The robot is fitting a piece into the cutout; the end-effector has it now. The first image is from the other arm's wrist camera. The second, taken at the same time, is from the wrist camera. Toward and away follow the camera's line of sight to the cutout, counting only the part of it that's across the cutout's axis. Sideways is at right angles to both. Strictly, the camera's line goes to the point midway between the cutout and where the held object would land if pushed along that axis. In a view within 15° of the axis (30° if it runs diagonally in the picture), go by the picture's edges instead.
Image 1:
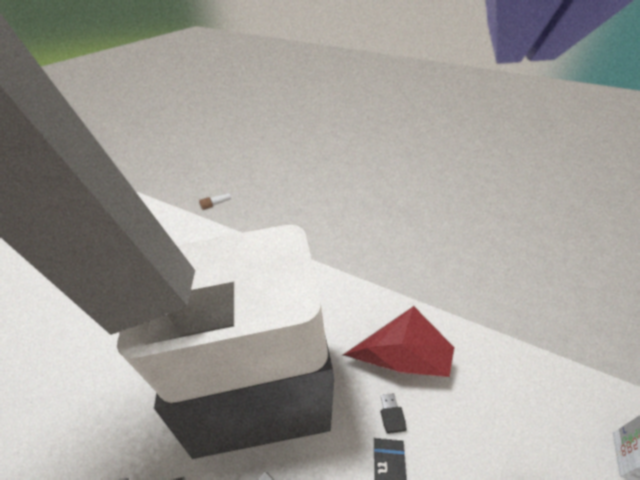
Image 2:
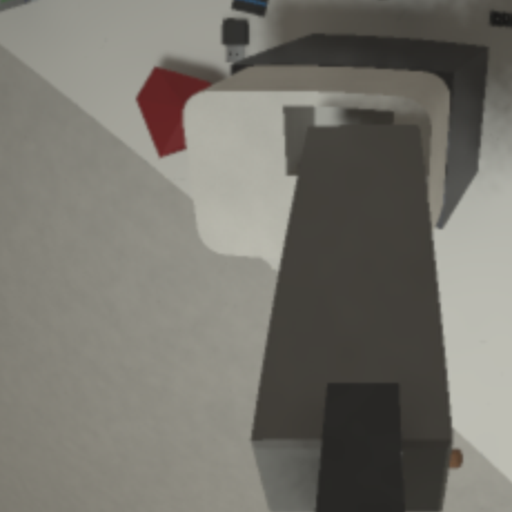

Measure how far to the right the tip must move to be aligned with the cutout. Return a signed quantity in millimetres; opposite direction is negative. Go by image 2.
-14

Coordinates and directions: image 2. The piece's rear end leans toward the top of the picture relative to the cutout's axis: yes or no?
no

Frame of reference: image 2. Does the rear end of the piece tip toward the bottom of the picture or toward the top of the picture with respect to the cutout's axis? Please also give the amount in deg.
down, 8.4°
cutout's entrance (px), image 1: (192, 310)
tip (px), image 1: (156, 302)
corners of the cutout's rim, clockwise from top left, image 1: (155, 296), (234, 281), (234, 326), (144, 345)
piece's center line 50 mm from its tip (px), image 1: (87, 226)
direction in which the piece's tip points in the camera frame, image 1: [0.33, 0.75, 0.57]
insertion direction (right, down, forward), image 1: [0.08, 0.73, 0.68]
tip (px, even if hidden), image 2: (364, 155)
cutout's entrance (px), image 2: (337, 143)
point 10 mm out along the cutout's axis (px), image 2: (330, 151)
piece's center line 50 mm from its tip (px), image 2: (361, 224)
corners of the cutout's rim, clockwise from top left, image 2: (282, 105), (393, 111), (391, 183), (286, 175)
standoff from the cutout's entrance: 12 mm
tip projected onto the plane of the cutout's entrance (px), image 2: (371, 145)
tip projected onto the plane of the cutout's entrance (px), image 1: (166, 316)
